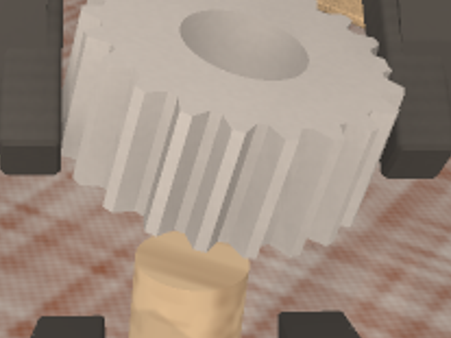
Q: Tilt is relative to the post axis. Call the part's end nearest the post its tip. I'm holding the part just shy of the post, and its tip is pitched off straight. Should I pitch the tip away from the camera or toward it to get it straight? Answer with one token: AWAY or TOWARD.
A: TOWARD
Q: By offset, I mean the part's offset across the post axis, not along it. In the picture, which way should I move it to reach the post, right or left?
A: left
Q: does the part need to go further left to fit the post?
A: yes
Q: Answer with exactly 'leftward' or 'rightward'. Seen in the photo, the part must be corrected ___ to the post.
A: leftward
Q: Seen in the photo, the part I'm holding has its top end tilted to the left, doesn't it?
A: No
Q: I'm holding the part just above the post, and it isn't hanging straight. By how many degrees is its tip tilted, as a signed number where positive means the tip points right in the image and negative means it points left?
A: -9.7°
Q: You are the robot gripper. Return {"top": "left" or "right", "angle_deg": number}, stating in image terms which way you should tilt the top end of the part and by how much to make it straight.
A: {"top": "left", "angle_deg": 9.7}
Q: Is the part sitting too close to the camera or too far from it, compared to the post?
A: Too close
